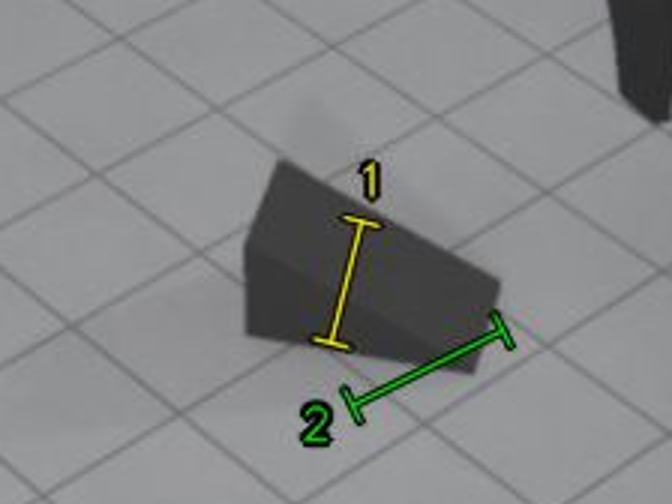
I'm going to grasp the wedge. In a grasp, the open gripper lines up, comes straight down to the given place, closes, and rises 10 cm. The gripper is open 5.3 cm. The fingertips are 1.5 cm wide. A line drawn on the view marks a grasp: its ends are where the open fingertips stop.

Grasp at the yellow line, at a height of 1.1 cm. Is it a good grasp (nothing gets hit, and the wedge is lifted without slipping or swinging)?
Yes.
